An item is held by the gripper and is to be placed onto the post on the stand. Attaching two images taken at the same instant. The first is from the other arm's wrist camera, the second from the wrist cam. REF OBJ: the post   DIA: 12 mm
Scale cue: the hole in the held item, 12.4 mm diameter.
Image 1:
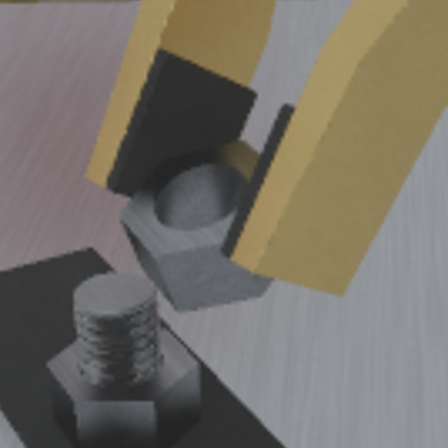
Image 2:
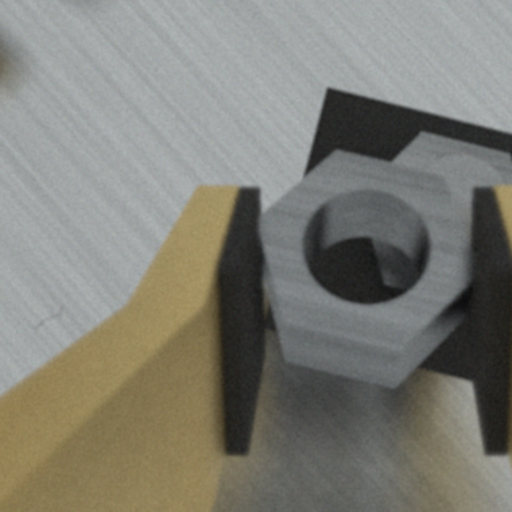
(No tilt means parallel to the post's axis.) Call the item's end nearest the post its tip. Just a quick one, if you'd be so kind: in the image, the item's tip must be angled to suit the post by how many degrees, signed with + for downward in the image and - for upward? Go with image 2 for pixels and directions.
-19°
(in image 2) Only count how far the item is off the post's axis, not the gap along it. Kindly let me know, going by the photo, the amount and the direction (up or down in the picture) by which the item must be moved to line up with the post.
Up, 10 mm
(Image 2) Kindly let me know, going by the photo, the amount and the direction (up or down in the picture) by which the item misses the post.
Down, 10 mm
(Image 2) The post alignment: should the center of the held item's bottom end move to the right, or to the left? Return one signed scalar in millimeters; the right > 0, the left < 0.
+11
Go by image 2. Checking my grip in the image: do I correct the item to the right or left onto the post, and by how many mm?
Right, 11 mm
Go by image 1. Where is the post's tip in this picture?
(114, 291)
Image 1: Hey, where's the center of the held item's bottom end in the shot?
(222, 256)
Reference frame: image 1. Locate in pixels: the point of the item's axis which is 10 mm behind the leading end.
(200, 197)
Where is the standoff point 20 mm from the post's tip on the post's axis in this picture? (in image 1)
(100, 151)
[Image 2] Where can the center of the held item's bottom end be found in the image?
(363, 289)
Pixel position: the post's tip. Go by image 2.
(461, 202)
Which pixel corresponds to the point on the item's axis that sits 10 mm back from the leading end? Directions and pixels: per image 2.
(366, 246)
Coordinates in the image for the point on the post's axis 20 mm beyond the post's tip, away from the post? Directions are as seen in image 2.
(489, 166)
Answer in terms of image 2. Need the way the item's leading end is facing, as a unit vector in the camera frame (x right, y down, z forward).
[-0.03, 0.54, 0.84]
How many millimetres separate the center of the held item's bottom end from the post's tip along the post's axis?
5 mm
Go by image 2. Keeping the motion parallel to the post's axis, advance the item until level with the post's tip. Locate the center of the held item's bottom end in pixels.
(360, 294)
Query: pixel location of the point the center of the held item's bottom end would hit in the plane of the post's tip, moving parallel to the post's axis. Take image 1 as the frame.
(223, 293)
